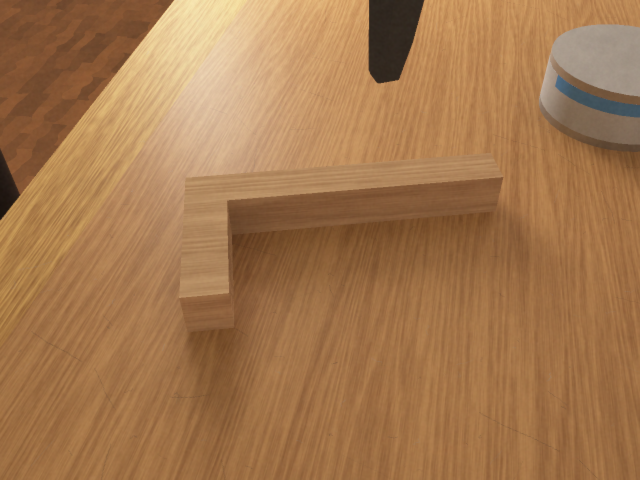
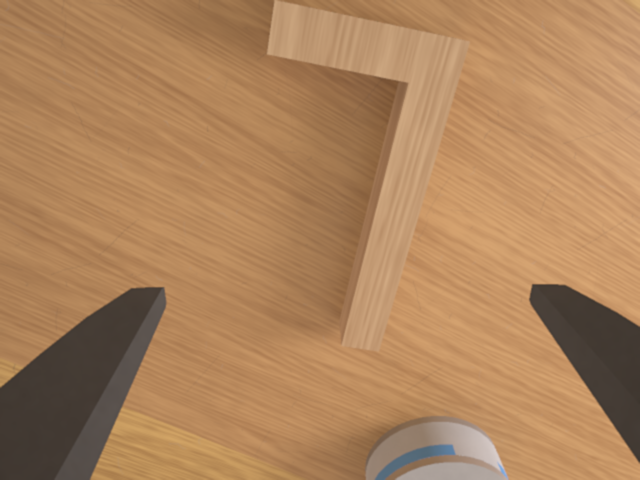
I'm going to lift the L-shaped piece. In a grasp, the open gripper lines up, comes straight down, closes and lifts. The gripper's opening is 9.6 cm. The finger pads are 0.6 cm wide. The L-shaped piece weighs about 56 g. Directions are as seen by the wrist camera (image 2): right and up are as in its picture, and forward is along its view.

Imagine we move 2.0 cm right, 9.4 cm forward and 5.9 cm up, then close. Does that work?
Yes

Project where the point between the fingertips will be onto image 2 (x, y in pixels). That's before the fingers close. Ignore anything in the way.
(382, 138)

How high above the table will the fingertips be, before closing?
1.3 cm
